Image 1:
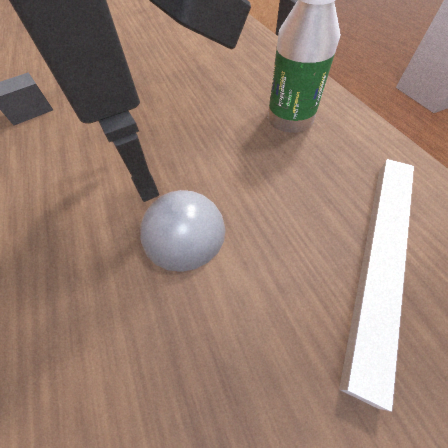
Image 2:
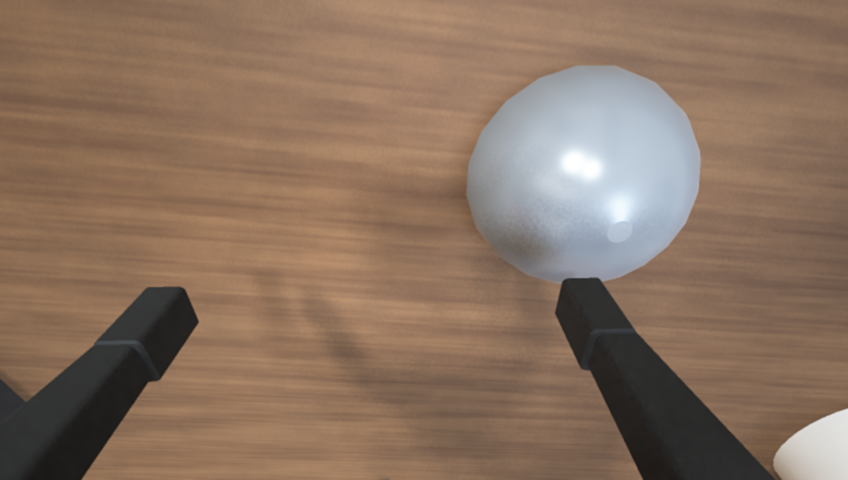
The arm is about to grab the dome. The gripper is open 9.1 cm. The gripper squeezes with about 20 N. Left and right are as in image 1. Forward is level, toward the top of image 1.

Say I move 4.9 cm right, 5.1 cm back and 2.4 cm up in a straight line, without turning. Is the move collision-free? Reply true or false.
true
